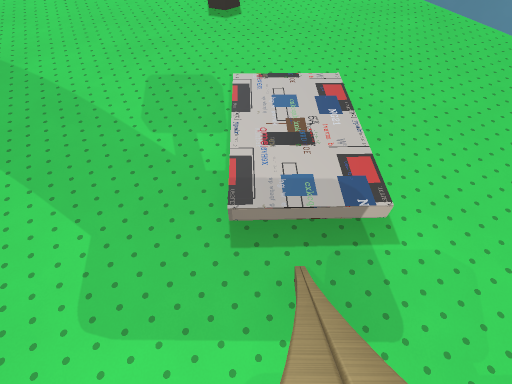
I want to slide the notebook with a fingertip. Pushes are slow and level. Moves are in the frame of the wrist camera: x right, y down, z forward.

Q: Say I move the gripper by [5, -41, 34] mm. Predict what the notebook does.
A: It slides along with almost no turn.

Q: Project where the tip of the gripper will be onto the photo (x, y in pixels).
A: [299, 184]

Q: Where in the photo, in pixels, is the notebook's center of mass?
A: [295, 131]

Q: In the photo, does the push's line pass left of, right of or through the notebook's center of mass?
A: Through it

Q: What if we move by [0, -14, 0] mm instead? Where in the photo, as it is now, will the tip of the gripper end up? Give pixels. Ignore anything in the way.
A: [299, 242]

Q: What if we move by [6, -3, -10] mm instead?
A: [317, 272]

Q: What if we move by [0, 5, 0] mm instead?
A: [299, 282]
